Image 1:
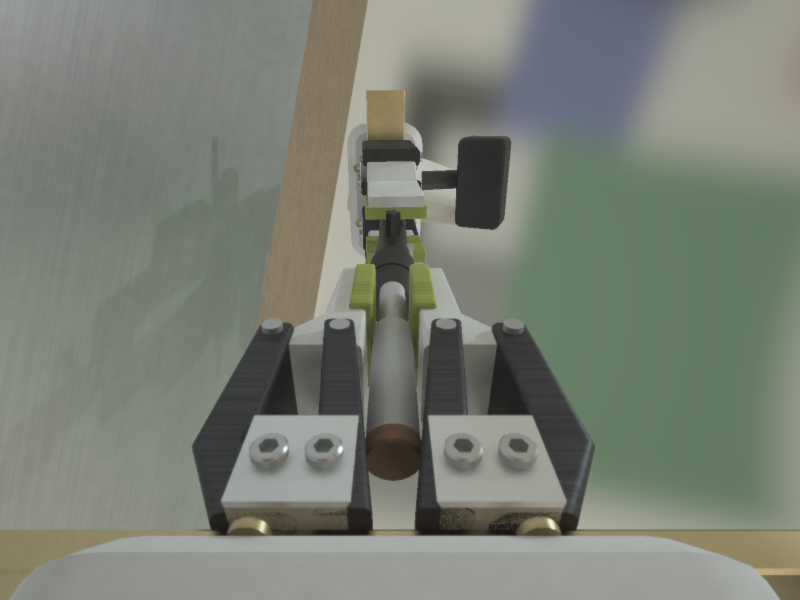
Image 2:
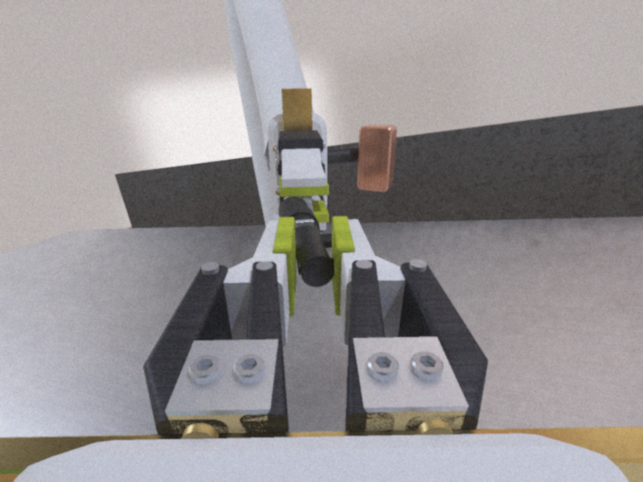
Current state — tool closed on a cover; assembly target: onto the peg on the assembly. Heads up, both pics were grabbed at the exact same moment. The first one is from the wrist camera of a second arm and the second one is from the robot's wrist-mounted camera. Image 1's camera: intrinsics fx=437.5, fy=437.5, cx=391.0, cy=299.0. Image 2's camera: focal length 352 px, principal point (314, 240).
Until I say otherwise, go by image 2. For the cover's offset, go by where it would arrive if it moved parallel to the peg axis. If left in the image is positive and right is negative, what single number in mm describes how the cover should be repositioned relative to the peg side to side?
-6.5 mm
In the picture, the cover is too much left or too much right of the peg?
Too much left
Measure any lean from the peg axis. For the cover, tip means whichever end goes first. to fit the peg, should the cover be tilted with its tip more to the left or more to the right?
right
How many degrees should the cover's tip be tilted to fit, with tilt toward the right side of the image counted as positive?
6°
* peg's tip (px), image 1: (392, 292)
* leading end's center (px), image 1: (391, 308)
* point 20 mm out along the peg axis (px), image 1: (392, 268)
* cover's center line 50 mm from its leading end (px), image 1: (392, 241)
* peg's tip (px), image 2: (305, 209)
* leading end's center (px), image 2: (293, 210)
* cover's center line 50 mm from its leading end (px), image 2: (308, 248)
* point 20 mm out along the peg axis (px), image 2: (307, 222)
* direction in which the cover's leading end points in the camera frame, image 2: [-0.18, -0.39, 0.91]
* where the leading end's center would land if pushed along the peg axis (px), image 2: (293, 210)
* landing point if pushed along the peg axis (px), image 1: (391, 309)
